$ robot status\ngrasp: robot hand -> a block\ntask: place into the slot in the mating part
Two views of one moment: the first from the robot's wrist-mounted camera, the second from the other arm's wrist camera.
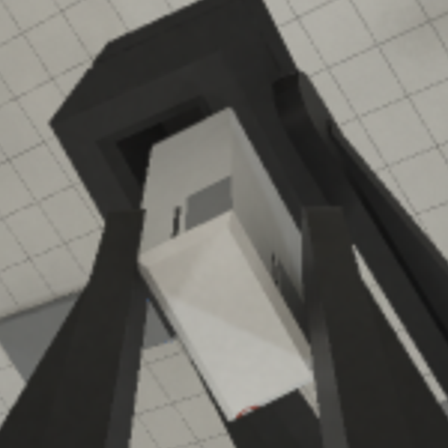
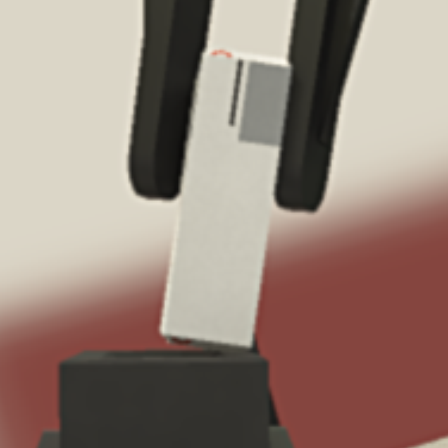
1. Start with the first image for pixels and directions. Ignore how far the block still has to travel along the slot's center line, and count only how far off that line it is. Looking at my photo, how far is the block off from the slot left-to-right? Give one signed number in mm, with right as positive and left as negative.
+3.6 mm
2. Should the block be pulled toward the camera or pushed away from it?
pushed
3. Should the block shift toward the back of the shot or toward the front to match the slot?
Toward the back
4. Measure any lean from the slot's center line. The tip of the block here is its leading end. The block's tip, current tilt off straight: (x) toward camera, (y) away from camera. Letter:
y
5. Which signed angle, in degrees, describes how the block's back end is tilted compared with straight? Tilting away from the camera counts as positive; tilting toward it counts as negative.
-7°
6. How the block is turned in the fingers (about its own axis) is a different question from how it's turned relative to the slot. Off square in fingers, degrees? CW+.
-28°
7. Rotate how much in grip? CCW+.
-28°
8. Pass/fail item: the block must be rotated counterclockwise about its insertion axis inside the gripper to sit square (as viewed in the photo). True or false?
False
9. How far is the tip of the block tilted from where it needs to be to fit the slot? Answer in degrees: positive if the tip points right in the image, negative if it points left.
-6°
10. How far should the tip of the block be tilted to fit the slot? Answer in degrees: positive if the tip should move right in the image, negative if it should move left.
+6°
